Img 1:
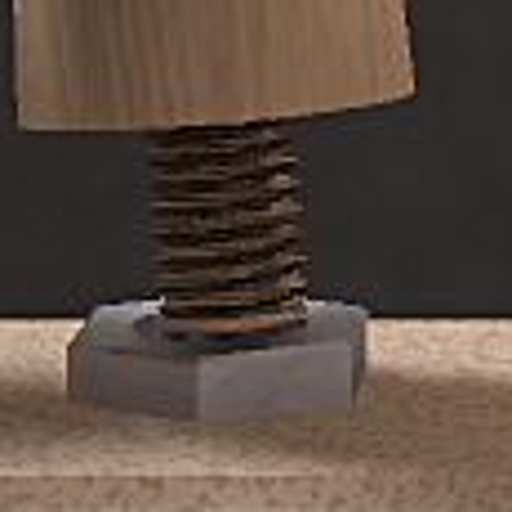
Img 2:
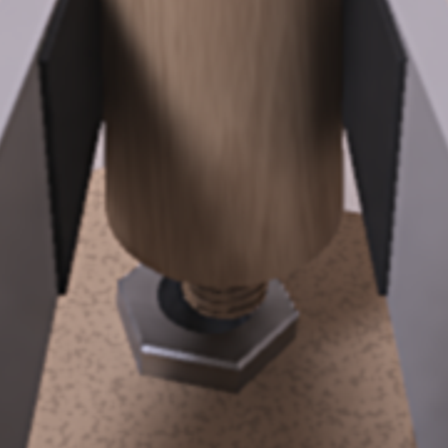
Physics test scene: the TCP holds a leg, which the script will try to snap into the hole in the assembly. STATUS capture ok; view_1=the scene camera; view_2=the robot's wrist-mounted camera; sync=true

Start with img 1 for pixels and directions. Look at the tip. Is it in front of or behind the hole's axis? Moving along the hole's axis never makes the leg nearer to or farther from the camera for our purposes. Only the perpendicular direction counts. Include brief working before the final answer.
Img 1: tip at (234, 321), hole at (219, 323)
Img 2: tip at (226, 286), hole at (206, 295)
Let g be the gap along the axis, d the offset away from img 1's camera, and s the offset to the right in img 1
s ≈ 1.0 mm
In img 1 it looks 0.1 mm out along the axis: 0.98 g + 0.21 d = 0.1
In img 2 it looks 2.1 mm across the axis (right is positive): -1.0 d = 2.1
Solving: g = 0.6 mm, d = -2.1 mm
So: In front
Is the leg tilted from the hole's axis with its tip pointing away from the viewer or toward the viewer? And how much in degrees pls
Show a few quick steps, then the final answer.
If it were straight, the leg would be seen about 78° from end-on
It's seen about 82° from end-on
Its back end leans 82 - 78 = 4° away from the viewer, so its tip points toward the viewer
So: 4° toward
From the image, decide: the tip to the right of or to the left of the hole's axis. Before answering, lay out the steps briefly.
Tip at (234, 321), hole at (219, 323)
Gap along the axis ≈ 0.5 mm
Pushed straight in, it lands at (234, 329)
Its miss has a component of 15.3 px to the right
Scale that way ≈ 15.52 px/mm
Offset = 15.3 / 15.52 = 1.0 mm
So: Right
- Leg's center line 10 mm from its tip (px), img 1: (222, 166)
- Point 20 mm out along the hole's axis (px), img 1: (213, 16)
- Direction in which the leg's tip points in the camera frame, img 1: [0.07, 1.00, 0.05]
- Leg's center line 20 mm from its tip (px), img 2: (223, 149)
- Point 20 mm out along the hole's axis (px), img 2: (218, 151)
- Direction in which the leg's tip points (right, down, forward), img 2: [0.01, 0.87, 0.50]
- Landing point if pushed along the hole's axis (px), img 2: (225, 290)
